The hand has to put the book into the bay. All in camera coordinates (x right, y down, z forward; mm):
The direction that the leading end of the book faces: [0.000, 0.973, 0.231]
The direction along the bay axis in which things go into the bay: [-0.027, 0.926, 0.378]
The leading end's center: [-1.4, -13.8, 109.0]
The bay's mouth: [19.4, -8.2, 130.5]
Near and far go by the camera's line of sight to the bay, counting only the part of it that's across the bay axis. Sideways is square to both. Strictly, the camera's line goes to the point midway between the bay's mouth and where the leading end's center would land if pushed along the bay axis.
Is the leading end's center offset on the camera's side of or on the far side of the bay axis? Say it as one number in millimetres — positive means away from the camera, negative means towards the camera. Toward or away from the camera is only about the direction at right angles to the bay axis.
-19

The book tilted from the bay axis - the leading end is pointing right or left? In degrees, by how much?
Right, 2 degrees

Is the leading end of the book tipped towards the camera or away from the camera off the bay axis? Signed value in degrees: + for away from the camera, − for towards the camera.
-9

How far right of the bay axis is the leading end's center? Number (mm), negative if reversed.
-19
